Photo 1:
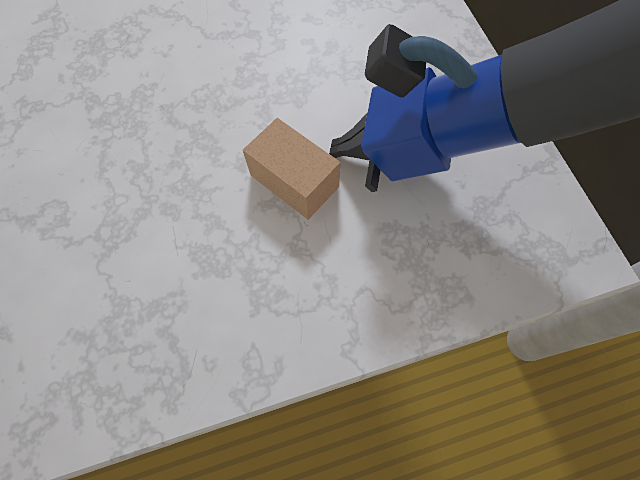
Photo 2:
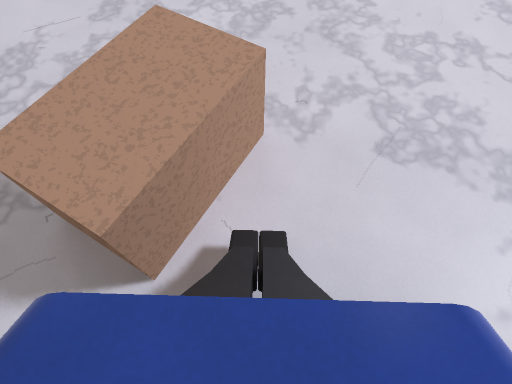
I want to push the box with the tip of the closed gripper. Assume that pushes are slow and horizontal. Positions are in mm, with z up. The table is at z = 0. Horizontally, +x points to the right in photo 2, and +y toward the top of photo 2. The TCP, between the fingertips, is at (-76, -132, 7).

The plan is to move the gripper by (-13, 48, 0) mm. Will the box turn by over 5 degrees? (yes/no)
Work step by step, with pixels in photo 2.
The push goes from (258, 239) to (224, 119).
In photo 2, it goes mostly up.
The center of mass is at (155, 140). Projected to the push's height, it's at (165, 162).
The push's line passes right of the center of mass.
Pushing up, right of the center of mass, turns it counterclockwise.
Answer: yes

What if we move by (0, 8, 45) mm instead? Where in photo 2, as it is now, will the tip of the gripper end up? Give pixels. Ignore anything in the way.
(259, 124)

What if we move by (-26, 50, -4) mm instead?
(193, 123)

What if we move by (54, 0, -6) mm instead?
(424, 245)

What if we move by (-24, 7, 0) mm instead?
(184, 217)

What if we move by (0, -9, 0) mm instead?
(258, 268)
